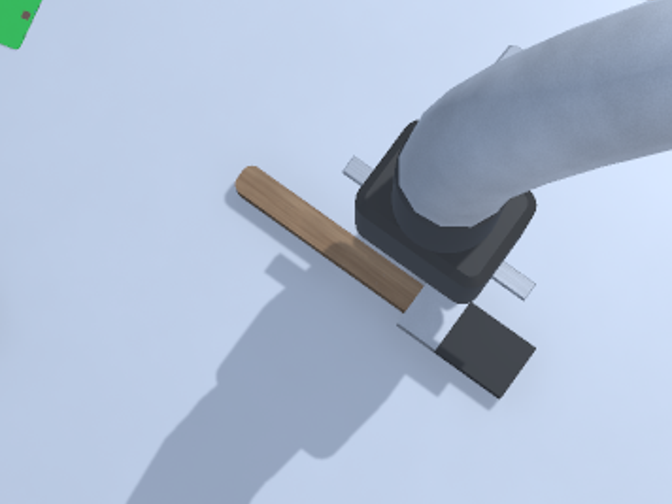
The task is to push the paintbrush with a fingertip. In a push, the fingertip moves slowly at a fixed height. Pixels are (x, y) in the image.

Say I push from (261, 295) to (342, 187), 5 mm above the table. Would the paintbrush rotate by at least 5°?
Yes
